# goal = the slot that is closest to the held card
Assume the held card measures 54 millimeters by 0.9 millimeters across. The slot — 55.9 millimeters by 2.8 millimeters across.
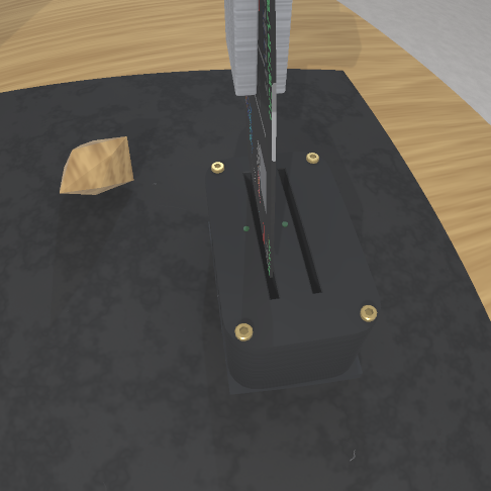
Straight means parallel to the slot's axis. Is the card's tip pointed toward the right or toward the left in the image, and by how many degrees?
Toward the right, 2°
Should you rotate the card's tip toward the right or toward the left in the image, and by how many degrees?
Toward the left, 2°
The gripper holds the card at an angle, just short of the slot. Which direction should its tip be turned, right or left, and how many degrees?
Left, 2 degrees
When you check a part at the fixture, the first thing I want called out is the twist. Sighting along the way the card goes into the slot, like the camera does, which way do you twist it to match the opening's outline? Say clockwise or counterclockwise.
counterclockwise
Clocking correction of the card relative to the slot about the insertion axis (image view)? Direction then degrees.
CCW 2 deg
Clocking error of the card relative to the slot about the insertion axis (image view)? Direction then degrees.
CW 2 deg
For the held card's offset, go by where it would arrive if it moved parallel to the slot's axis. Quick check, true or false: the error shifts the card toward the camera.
False
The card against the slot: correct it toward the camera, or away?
toward the camera
